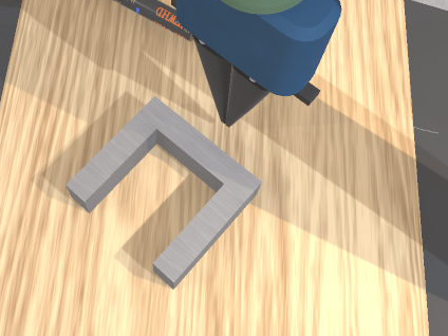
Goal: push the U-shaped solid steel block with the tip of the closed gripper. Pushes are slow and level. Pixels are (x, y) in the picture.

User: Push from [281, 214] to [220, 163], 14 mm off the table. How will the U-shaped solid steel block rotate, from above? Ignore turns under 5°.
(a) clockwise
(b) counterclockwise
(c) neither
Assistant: b
